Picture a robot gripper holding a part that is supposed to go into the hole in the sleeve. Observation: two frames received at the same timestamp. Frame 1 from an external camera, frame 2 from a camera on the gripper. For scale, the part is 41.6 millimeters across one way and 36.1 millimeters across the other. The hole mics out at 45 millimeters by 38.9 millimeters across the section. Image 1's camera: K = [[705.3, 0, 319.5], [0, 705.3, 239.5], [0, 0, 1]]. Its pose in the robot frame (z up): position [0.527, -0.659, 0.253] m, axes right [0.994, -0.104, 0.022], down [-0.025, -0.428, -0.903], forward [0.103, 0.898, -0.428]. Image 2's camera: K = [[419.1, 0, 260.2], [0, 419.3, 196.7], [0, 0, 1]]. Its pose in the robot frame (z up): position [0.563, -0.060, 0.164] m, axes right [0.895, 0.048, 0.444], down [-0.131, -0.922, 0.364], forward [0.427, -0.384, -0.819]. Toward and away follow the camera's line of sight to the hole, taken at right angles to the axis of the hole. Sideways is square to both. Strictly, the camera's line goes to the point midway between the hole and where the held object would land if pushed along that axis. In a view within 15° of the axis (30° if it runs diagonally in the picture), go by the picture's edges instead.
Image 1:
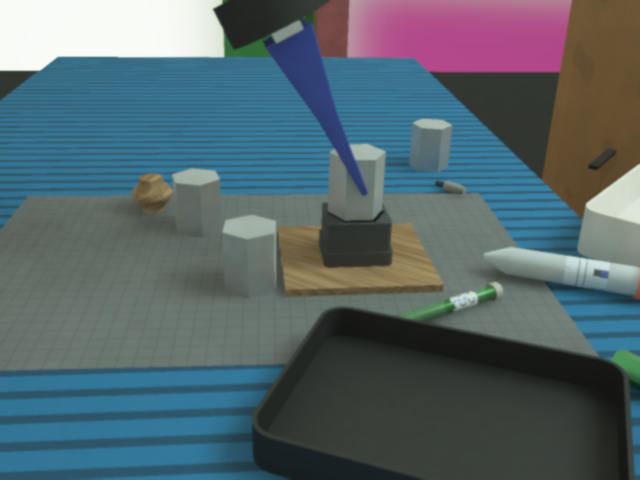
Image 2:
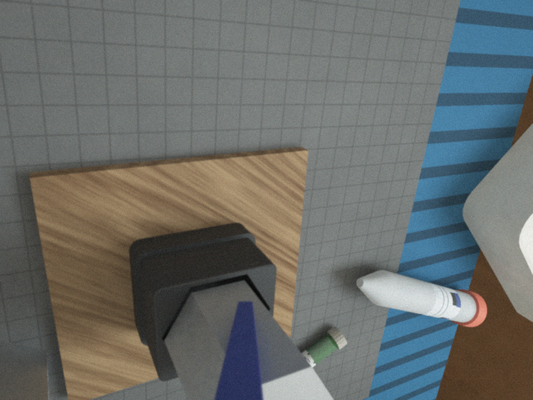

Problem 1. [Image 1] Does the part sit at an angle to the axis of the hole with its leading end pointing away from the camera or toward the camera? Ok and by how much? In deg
0.2° away
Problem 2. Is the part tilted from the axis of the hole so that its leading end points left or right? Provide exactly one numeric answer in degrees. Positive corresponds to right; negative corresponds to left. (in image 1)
0.0
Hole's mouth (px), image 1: (356, 212)
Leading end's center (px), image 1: (355, 210)
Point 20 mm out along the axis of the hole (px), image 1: (357, 187)
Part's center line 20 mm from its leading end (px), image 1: (356, 186)
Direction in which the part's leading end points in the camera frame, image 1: [-0.02, 0.90, 0.43]
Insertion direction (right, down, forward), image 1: [-0.02, 0.90, 0.43]
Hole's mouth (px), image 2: (219, 322)
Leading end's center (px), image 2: (218, 325)
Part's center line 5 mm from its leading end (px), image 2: (222, 333)
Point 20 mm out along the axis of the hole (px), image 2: (240, 357)
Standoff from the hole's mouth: 0.1 cm
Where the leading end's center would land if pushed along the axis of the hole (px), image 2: (216, 323)
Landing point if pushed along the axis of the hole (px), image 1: (354, 212)
